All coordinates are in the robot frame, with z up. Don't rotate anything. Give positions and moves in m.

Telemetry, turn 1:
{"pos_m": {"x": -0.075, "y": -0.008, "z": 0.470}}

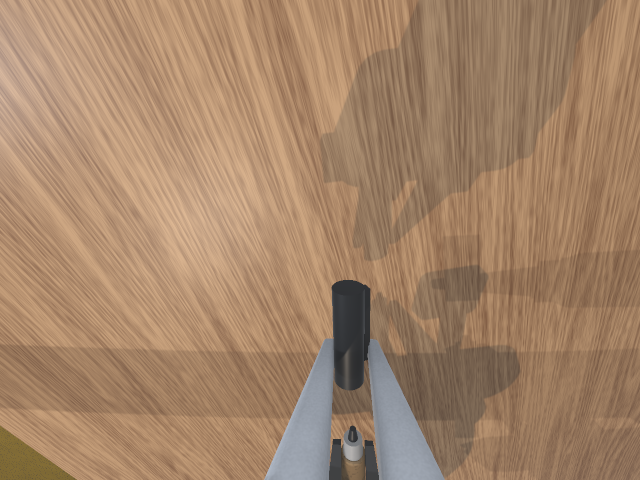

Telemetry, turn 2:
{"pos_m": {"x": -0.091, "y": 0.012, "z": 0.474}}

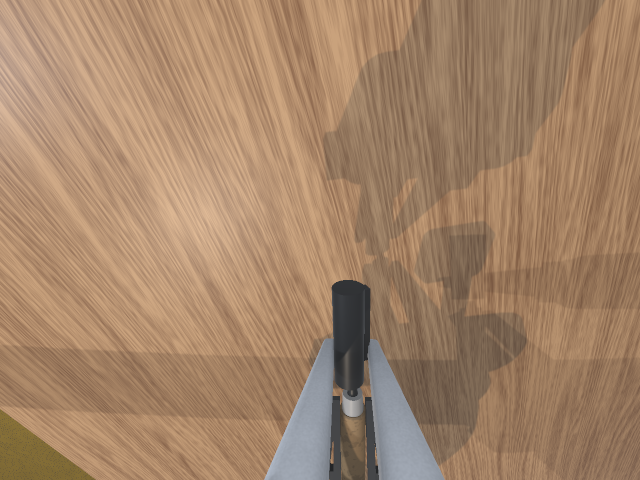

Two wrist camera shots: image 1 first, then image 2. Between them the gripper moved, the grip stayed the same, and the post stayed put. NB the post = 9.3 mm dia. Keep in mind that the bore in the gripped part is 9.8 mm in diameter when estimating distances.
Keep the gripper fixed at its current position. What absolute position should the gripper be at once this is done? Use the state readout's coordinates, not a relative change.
{"x": -0.091, "y": 0.012, "z": 0.474}
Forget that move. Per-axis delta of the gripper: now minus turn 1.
{"x": -0.016, "y": 0.020, "z": 0.004}
